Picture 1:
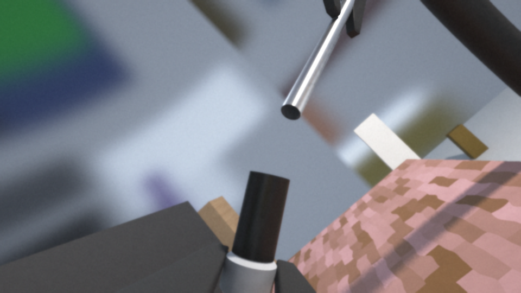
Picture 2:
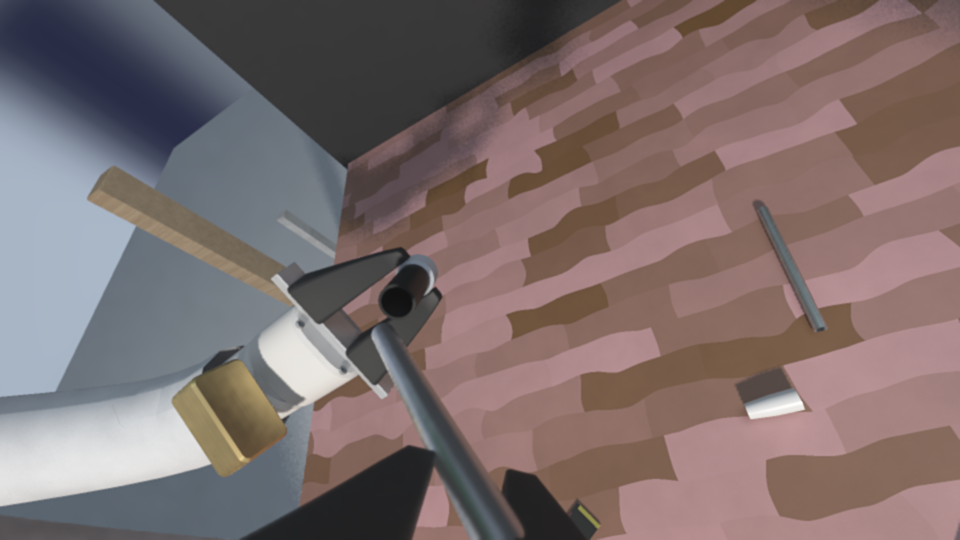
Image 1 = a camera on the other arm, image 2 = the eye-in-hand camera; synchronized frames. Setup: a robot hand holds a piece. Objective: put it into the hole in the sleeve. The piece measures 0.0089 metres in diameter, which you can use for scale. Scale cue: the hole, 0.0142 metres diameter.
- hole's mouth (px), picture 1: (269, 175)
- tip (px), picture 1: (290, 112)
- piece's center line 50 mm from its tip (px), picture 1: (322, 51)
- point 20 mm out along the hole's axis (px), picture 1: (280, 128)
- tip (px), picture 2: (383, 334)
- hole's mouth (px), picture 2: (396, 302)
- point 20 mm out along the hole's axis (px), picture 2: (383, 320)
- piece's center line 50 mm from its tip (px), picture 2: (416, 392)
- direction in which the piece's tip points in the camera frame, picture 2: [-0.37, -0.20, 0.91]
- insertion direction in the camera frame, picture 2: [0.10, -0.30, 0.95]
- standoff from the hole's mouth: 28.2 mm
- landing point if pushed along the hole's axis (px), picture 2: (402, 306)
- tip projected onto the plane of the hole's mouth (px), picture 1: (276, 177)
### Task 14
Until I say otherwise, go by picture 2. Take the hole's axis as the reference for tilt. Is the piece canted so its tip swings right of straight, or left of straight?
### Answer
Left
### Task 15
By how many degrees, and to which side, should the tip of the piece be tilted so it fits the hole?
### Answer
28° to the right
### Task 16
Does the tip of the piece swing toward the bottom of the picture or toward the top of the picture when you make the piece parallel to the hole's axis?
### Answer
up
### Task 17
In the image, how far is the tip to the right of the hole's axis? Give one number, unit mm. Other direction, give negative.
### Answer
2.5
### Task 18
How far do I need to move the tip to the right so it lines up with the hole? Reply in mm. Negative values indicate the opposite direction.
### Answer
-2.5
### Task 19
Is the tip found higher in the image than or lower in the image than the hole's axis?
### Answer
lower
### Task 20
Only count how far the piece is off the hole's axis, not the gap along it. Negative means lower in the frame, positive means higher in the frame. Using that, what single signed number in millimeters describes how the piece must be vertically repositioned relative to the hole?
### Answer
+1.8 mm
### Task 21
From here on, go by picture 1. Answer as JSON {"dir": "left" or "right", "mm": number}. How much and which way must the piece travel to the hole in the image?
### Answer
{"dir": "left", "mm": 2.9}
